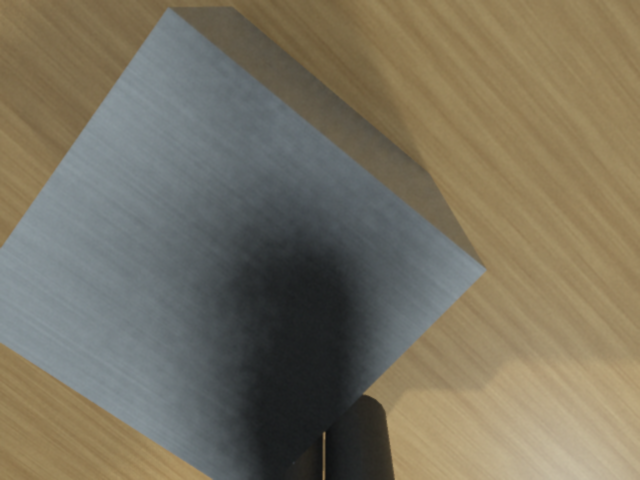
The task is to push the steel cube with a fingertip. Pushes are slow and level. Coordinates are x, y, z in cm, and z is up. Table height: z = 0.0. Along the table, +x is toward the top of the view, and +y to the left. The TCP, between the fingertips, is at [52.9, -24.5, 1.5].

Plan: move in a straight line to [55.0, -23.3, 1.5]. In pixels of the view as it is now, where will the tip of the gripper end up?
[257, 339]

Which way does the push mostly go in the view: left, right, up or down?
up

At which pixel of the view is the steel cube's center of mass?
[241, 229]

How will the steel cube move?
It slides, and turns clockwise by about 20° (seen from above).
